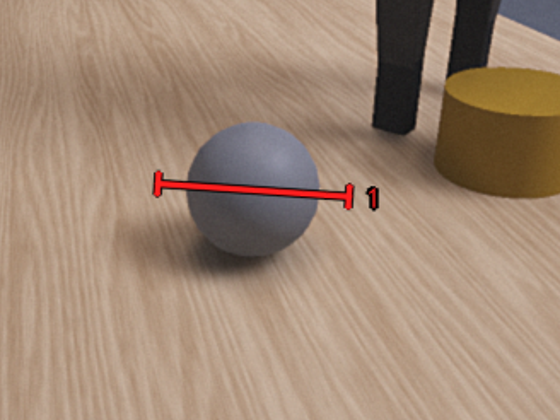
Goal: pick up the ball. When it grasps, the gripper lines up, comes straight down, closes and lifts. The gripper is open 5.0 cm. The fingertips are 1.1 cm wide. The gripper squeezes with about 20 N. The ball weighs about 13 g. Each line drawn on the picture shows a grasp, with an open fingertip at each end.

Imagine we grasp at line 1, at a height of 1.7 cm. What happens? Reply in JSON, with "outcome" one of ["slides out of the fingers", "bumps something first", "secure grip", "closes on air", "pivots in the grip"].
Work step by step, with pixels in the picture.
Open fingertips: [157, 183] and [349, 196]
Way in: clear.
The fingers overlap it by 1.7 cm from their tips.
Width at the pads: 3.4 cm
Once gripped, the pads press on it head-on.
Weight: about 13 g
Center of mass: [252, 190], 0.0 cm horizontally from the middle of where it's gripped
The pads can hold that.
Answer: {"outcome": "secure grip"}
